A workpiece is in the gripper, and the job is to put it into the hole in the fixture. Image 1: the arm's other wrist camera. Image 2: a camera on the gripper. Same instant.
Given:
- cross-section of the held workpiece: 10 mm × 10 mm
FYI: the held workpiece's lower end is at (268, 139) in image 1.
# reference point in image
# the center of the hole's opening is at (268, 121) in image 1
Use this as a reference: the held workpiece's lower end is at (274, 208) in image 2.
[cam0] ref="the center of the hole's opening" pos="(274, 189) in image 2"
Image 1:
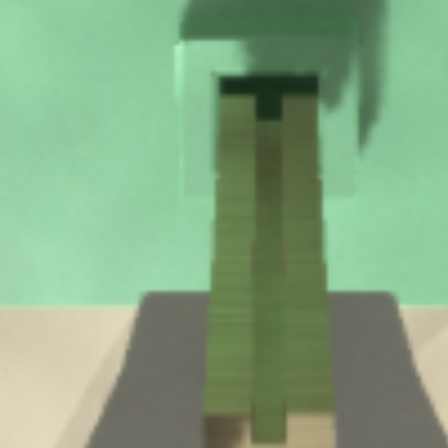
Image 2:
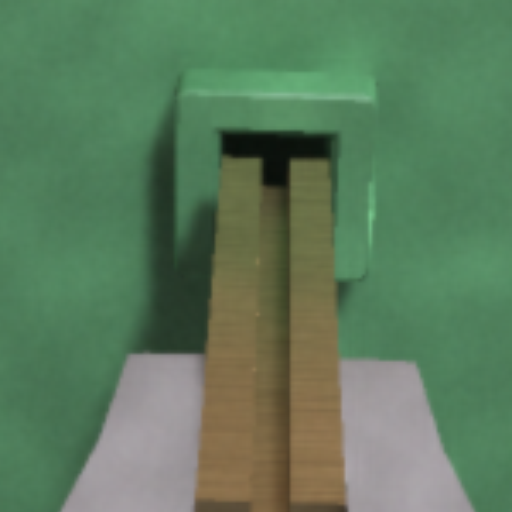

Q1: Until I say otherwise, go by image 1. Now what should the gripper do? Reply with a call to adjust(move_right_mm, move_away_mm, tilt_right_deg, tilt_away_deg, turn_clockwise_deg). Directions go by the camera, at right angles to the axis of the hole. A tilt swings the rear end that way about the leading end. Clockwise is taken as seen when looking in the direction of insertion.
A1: adjust(0.0, 0.0, 0, 0, 0)
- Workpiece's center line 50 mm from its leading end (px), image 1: (268, 404)
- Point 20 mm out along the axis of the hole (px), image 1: (268, 208)
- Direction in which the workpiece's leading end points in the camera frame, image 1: [0.00, -0.37, 0.93]
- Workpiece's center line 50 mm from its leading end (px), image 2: (269, 493)
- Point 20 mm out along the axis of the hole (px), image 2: (272, 281)
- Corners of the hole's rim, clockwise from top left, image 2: (219, 135), (332, 139), (327, 242), (218, 239)
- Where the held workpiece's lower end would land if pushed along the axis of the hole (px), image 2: (274, 189)
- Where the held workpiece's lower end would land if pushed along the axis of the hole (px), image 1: (268, 121)
